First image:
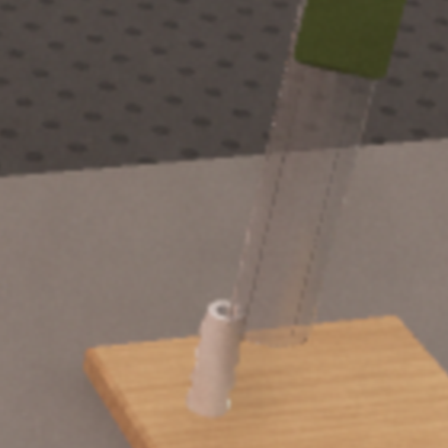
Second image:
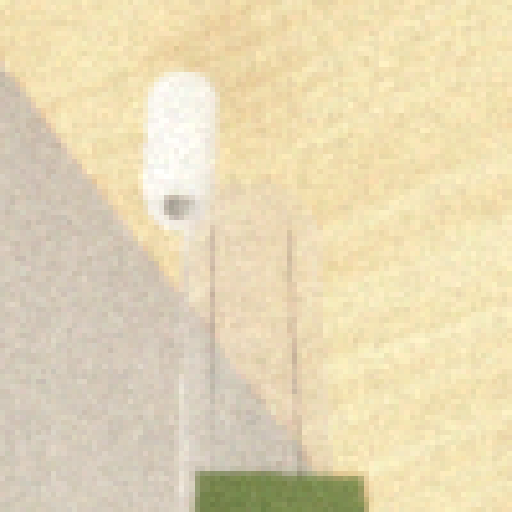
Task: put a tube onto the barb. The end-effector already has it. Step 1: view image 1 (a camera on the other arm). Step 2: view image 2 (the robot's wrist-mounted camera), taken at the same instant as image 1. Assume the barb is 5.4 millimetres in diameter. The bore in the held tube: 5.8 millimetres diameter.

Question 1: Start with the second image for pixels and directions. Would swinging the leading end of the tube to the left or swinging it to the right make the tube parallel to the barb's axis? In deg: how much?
Right, 1°
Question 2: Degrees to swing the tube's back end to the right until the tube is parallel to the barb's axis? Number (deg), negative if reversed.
-1
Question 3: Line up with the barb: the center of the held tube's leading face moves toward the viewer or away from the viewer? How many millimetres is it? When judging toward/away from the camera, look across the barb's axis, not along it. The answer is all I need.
Toward, 2 mm
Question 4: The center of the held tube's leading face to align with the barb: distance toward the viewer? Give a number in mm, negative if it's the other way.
2
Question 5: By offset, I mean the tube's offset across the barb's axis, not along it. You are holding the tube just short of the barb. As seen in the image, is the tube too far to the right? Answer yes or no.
Yes
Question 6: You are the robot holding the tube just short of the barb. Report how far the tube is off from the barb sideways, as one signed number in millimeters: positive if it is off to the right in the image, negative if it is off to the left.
+5 mm
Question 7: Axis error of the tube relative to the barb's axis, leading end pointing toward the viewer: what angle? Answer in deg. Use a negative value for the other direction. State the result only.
-2
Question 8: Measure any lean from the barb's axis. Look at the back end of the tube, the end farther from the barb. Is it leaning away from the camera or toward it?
Toward it
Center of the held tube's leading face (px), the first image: (268, 327)
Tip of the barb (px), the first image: (226, 311)
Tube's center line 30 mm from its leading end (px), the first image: (325, 95)
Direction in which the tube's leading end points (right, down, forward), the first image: [-0.08, 0.83, 0.55]
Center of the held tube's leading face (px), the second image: (250, 234)
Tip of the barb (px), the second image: (178, 206)
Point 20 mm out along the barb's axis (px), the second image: (169, 386)
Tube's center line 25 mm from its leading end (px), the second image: (255, 457)
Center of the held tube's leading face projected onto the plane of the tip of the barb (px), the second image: (250, 231)
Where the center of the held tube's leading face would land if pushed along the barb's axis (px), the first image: (268, 329)
